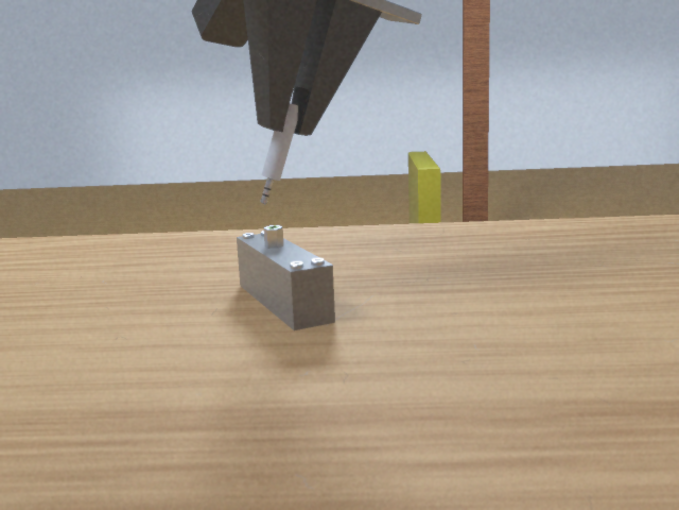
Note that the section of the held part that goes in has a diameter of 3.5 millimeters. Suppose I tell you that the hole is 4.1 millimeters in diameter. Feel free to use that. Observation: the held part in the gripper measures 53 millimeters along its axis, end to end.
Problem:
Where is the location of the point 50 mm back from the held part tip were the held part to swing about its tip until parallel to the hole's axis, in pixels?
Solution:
(256,105)
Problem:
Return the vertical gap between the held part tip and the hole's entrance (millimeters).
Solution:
13 mm
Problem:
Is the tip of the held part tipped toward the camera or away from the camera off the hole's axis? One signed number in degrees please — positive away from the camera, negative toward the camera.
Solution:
-2
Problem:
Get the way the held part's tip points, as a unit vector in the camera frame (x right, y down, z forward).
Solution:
[-0.29, 0.94, 0.16]
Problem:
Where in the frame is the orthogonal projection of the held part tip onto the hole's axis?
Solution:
(271,203)
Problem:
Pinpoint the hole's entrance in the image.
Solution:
(273,227)
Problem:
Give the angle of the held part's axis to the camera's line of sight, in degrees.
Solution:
82°
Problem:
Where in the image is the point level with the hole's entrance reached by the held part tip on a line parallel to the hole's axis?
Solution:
(264,227)
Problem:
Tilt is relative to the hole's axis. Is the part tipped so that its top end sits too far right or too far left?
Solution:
right
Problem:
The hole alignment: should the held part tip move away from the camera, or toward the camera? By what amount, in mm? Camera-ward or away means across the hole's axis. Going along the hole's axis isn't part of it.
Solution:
Unclear from this view: probably between 7 mm toward and 5 mm away. I'd look again from closer, or from another side.
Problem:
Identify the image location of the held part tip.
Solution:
(263,203)
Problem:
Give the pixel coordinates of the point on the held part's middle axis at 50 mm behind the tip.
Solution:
(290,109)
